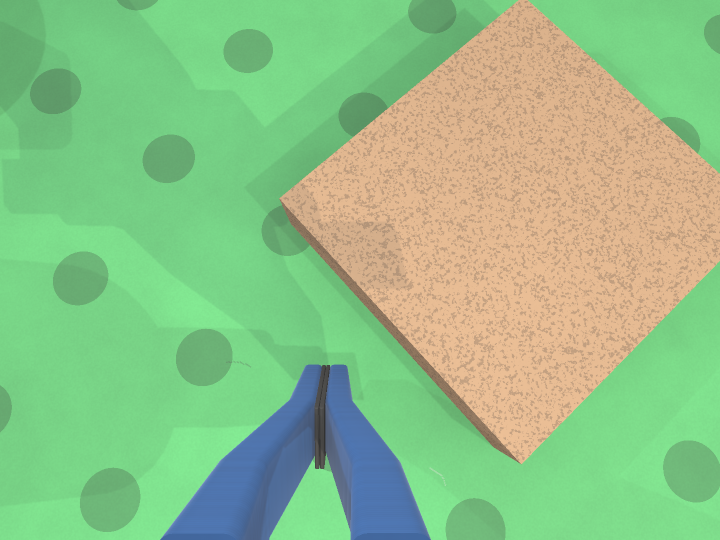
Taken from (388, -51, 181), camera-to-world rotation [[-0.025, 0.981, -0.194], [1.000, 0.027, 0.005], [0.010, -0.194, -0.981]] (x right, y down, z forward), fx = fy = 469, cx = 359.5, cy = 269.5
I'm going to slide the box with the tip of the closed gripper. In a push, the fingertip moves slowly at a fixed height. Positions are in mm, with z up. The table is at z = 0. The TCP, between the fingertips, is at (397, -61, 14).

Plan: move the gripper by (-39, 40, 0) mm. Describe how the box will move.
It slides along with almost no turn.

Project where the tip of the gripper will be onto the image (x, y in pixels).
(440, 283)

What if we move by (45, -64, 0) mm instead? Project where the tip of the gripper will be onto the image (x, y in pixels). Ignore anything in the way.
(126, 527)

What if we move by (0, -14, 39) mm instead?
(263, 397)

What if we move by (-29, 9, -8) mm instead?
(355, 308)

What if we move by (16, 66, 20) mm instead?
(539, 454)

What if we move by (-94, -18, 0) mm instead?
(289, 138)
